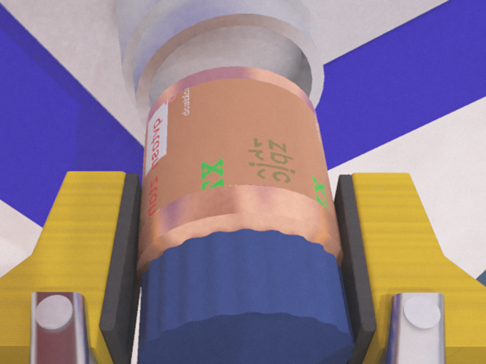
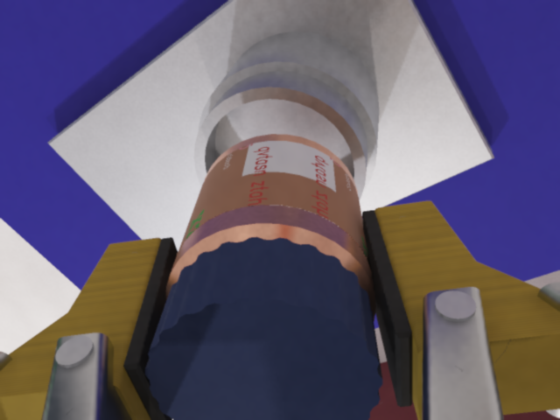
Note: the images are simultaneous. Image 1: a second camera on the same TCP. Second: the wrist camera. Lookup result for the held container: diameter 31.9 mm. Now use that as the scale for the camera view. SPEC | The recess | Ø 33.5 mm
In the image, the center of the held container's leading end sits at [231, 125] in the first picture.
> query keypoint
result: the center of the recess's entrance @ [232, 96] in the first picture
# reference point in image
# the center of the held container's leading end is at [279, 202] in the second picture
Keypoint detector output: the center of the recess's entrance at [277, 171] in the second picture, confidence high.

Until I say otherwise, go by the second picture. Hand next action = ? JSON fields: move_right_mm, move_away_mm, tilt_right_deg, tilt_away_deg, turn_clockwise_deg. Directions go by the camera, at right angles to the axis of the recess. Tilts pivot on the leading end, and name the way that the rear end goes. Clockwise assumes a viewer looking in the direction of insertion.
{"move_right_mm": -2.5, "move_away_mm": -0.7, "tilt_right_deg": -7, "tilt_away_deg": 5, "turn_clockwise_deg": 0}
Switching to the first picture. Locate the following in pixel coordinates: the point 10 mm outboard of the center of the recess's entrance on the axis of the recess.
[242, 130]
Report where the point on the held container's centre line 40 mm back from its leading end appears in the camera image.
[244, 321]
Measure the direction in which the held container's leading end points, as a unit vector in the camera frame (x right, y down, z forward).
[-0.06, -0.78, 0.62]
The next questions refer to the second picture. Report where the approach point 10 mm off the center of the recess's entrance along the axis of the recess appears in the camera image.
[268, 195]
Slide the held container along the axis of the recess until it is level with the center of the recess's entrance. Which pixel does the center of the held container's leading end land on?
[287, 177]
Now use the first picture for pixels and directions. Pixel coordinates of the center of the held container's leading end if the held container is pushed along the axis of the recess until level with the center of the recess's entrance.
[222, 91]
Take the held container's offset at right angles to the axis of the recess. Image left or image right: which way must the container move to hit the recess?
Image right
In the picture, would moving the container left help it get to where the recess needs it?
No
